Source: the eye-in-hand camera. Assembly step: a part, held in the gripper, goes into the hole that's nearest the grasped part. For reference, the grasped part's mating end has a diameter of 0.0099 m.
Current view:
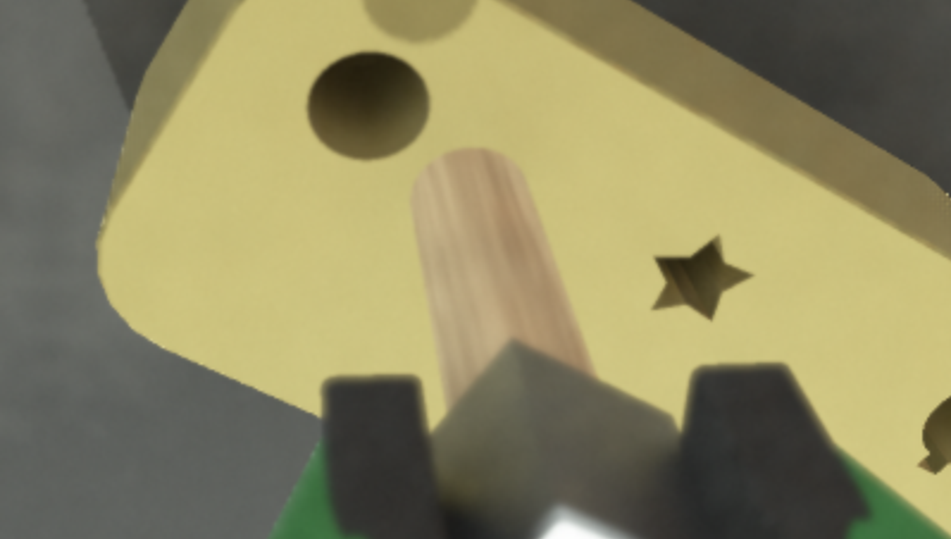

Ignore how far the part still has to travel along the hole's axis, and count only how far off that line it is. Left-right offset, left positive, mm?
-6.9 mm
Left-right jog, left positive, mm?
6.9 mm
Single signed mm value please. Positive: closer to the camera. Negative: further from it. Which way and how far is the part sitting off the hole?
-6.0
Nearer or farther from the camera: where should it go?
nearer
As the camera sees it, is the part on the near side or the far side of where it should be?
the far side
